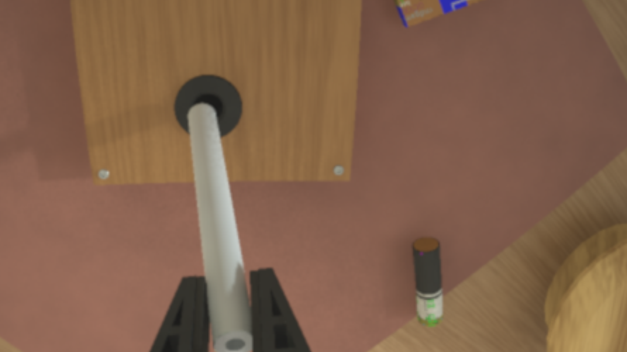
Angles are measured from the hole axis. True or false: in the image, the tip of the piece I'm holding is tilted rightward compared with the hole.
False
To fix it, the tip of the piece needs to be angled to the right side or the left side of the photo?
It needs to be angled to the right side.
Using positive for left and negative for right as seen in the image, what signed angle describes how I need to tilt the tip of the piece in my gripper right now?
-9°
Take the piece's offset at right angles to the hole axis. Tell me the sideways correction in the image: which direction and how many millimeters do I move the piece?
Right, 1.9 mm
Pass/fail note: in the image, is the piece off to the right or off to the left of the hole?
Off to the left
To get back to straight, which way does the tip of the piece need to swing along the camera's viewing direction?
Away from the camera
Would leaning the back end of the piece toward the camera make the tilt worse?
No
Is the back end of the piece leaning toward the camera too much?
No
